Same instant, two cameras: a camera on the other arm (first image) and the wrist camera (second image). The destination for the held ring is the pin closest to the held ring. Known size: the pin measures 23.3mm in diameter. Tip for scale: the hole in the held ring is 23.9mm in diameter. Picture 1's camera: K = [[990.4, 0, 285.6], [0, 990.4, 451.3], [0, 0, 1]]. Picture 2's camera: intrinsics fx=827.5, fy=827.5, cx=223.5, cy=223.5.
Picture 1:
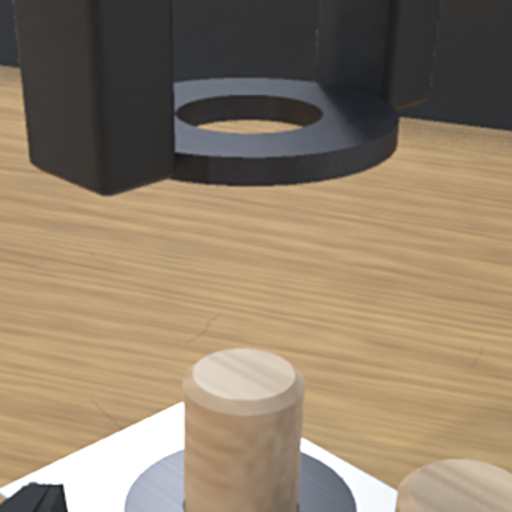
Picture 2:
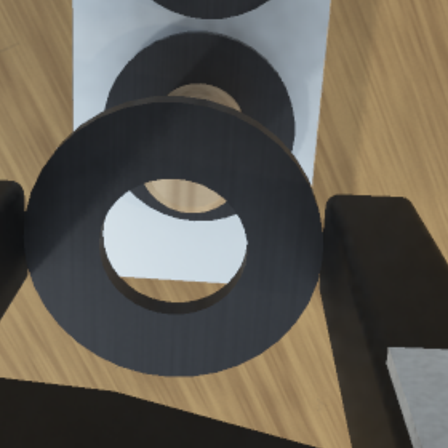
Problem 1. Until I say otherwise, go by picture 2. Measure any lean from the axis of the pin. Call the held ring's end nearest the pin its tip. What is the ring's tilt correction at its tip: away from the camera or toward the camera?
The tip needs 2° away from the camera.
